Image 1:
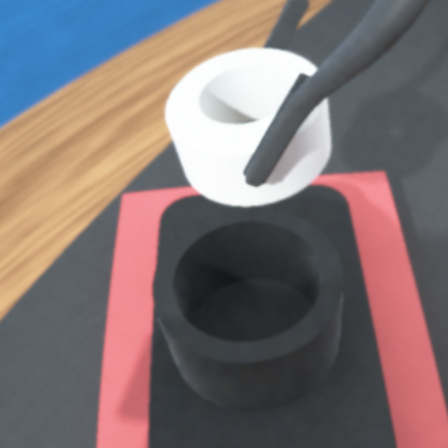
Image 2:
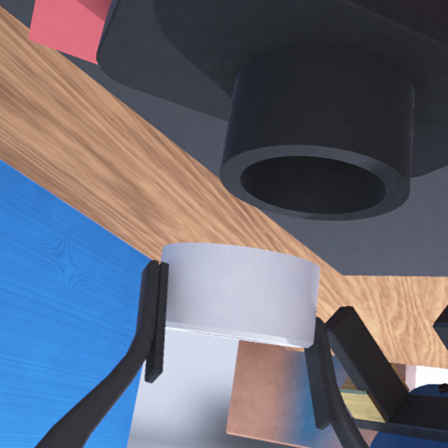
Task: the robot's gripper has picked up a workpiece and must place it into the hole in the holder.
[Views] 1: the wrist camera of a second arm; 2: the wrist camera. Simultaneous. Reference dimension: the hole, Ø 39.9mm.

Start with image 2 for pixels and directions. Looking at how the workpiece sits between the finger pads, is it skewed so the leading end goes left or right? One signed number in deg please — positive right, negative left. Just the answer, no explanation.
-8
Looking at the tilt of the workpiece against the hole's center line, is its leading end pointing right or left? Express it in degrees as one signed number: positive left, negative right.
1
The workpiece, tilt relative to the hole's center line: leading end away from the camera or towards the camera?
towards
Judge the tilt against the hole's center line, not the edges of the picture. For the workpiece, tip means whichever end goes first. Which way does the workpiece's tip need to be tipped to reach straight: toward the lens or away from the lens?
Away from the lens, by 6°.
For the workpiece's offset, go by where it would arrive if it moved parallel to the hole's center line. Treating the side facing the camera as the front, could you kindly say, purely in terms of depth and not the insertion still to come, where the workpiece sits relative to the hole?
In front of it
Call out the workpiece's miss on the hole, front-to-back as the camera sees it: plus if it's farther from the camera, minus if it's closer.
-14.1 mm
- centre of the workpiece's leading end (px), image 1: (256, 148)
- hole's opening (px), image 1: (246, 277)
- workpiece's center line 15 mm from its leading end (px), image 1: (246, 103)
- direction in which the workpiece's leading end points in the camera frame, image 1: [0.09, 0.54, 0.84]
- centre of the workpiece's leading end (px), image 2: (240, 259)
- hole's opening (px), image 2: (311, 188)
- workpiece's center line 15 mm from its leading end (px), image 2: (232, 322)
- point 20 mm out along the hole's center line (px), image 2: (303, 257)
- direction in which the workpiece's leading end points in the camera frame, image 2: [0.14, -0.96, 0.24]
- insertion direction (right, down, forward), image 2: [0.16, -0.93, 0.34]
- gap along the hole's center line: 26.8 mm
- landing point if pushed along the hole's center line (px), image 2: (255, 159)
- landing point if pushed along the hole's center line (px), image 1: (262, 219)
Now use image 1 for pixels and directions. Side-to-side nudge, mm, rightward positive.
-6.4 mm
